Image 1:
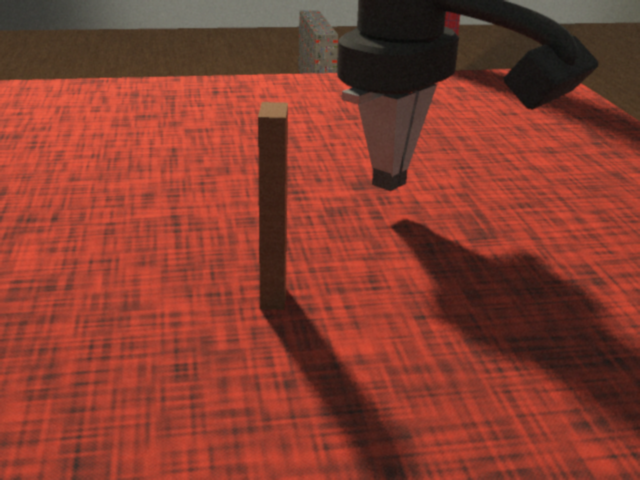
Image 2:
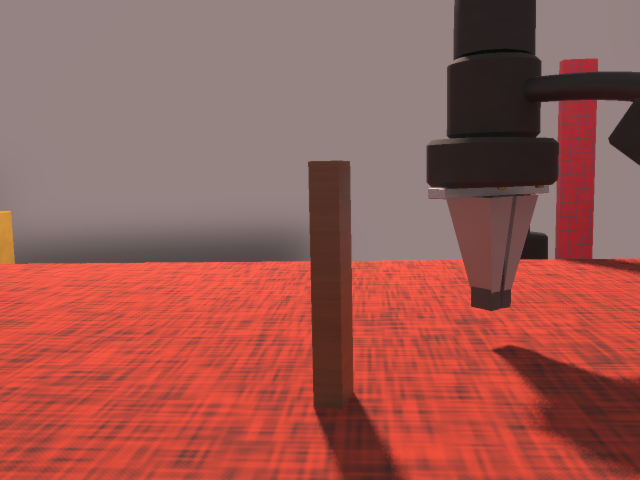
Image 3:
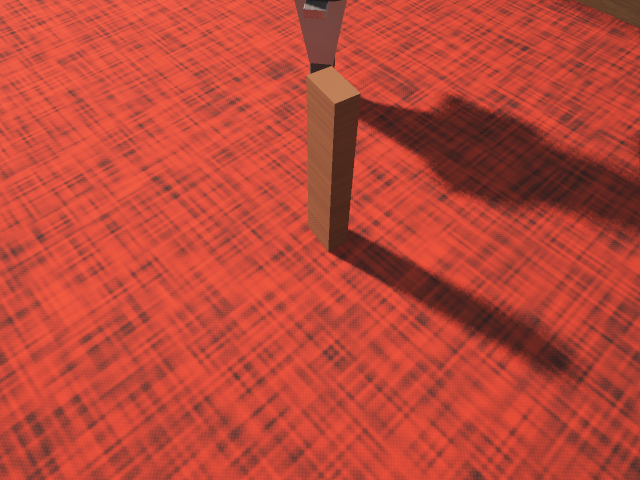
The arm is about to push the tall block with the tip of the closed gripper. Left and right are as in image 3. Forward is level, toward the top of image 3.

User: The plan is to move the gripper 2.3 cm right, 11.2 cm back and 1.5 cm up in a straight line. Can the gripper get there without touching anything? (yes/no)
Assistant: no
